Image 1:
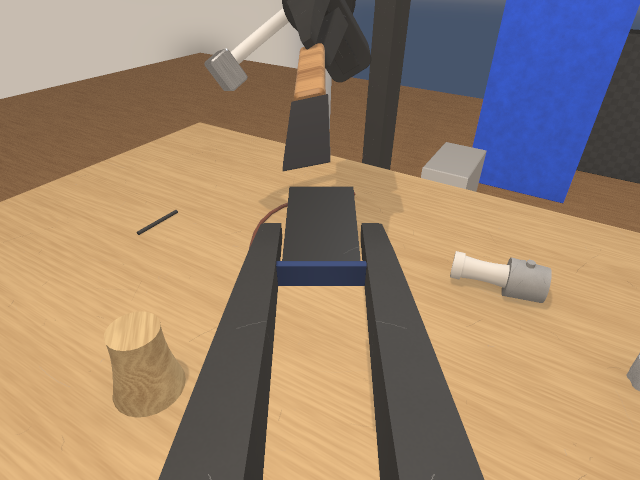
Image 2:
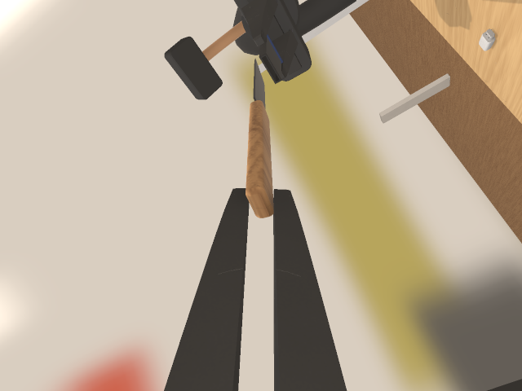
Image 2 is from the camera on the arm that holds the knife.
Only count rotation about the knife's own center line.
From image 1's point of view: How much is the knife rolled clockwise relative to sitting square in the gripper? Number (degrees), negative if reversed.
+20.2
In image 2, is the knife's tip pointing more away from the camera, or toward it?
Away
